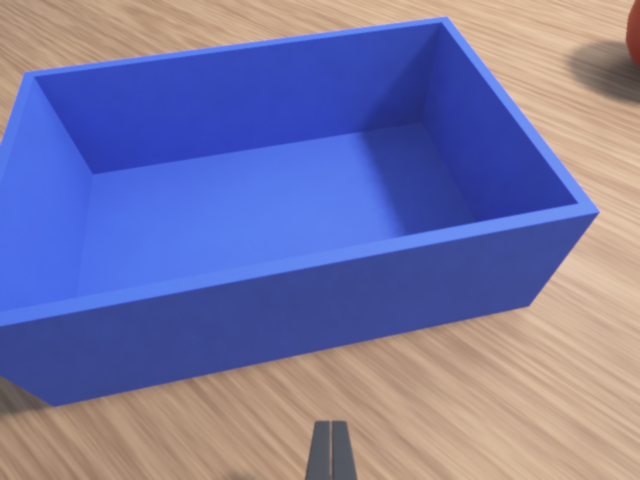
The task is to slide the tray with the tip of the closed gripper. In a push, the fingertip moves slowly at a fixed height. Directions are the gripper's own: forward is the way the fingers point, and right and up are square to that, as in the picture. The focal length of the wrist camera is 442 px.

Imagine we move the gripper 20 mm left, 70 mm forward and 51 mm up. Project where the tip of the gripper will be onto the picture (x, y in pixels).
(273, 177)

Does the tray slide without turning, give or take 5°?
Yes.
